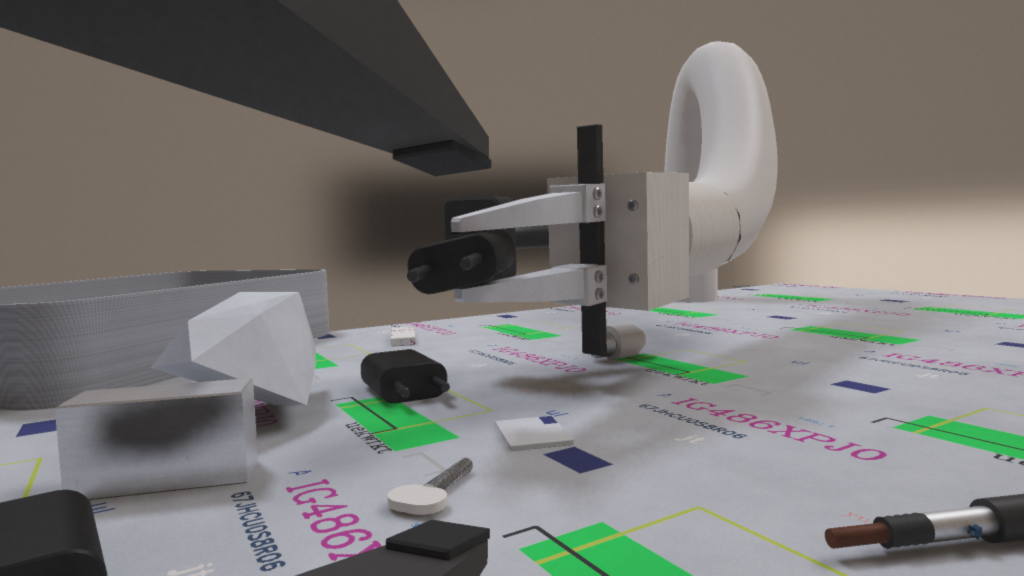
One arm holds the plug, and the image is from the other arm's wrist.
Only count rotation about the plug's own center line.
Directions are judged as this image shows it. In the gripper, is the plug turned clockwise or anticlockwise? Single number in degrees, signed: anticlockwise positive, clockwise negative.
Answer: 11.6
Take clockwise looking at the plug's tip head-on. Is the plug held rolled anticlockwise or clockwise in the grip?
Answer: Anticlockwise
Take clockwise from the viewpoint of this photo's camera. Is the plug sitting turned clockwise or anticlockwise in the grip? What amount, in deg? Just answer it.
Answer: 11.6° anticlockwise
